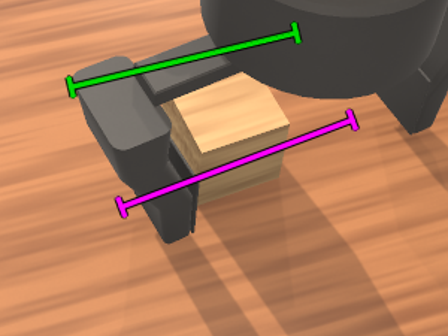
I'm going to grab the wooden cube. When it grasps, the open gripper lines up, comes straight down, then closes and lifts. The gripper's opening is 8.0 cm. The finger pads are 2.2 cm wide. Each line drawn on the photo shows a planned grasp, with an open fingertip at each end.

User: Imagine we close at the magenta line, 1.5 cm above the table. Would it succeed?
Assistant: Yes.
